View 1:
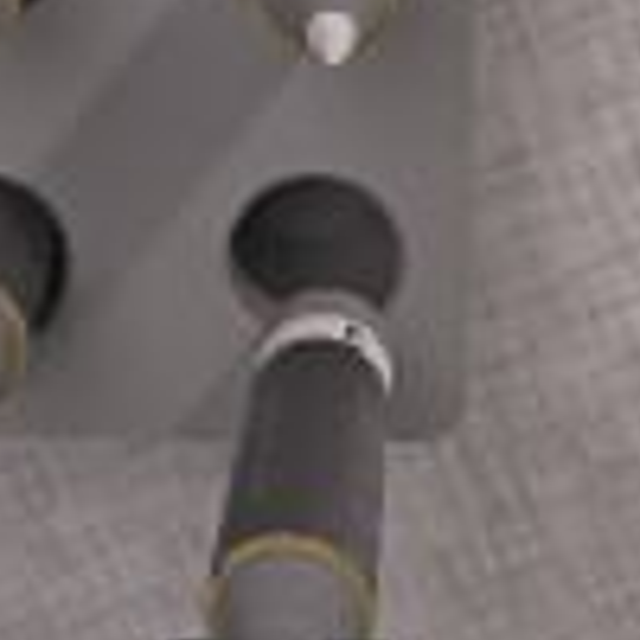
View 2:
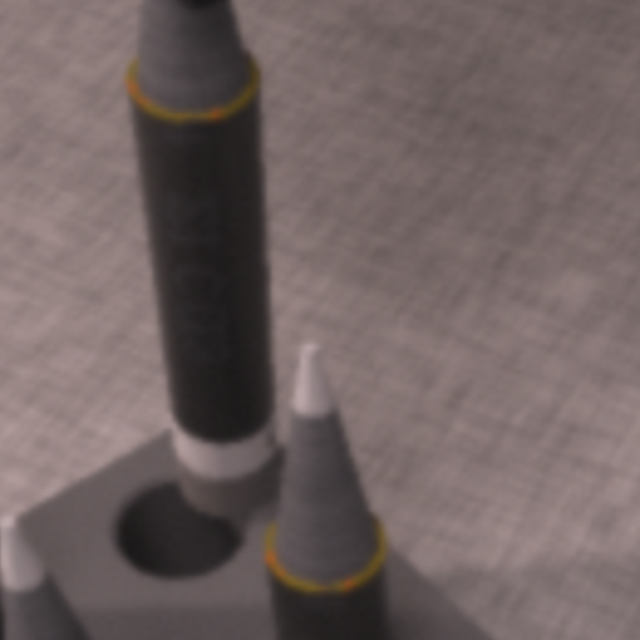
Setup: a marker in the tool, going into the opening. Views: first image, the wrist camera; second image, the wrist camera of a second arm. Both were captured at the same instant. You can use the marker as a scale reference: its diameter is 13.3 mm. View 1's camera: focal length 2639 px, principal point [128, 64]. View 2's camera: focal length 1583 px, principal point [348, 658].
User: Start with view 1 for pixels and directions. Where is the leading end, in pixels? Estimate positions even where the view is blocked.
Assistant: [327, 350]
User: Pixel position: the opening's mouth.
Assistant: [313, 262]
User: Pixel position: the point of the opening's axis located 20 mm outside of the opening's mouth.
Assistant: [319, 326]
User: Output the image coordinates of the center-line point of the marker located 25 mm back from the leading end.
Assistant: [314, 438]
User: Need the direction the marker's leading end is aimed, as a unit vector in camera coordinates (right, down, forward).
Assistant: [0.12, -0.21, 0.97]
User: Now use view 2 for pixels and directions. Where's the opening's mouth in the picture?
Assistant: [181, 524]
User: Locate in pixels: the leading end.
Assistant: [230, 482]
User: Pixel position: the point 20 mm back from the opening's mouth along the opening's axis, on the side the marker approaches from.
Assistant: [161, 415]
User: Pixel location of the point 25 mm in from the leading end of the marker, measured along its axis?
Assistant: [218, 350]
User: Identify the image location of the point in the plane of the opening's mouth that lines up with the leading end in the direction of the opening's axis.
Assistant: [230, 485]
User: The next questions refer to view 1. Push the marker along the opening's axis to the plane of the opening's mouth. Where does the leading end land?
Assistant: [327, 348]
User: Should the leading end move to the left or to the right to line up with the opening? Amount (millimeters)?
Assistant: 0.5 mm left
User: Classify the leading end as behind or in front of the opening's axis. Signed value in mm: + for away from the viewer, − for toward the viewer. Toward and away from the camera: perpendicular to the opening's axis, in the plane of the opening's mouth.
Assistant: 9.0
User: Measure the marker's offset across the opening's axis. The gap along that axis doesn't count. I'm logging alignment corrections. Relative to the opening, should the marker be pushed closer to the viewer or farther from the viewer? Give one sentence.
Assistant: It should be pushed closer to the viewer.
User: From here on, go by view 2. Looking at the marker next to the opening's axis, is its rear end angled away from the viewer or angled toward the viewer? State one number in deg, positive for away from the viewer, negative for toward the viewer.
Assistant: -4
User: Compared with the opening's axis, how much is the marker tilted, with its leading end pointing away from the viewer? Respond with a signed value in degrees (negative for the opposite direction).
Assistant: 4
